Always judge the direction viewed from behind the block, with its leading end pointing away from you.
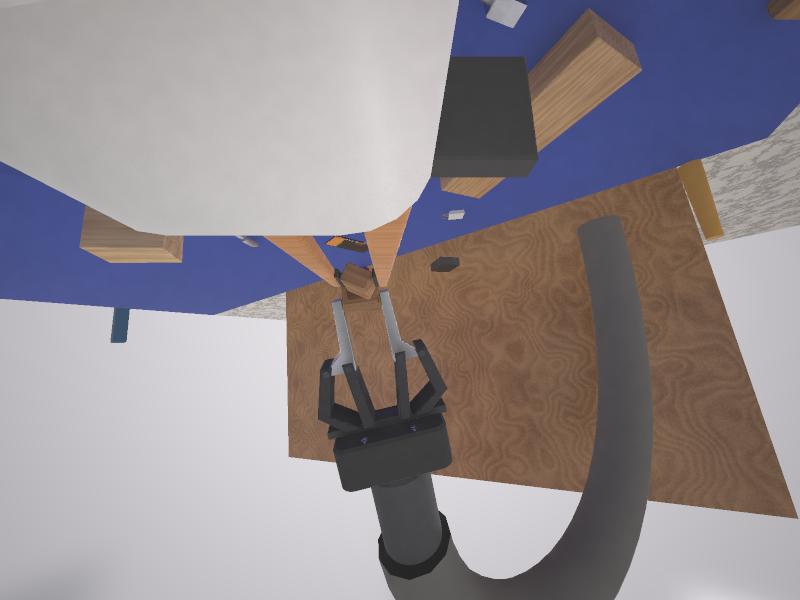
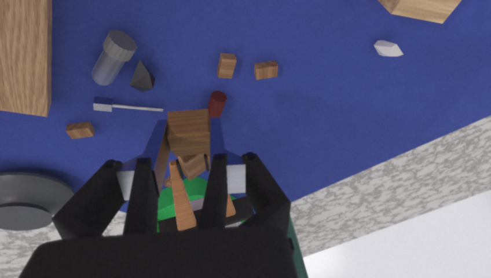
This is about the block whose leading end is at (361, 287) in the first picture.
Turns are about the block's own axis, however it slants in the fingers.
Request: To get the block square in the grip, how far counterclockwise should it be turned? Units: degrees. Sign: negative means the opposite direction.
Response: 24
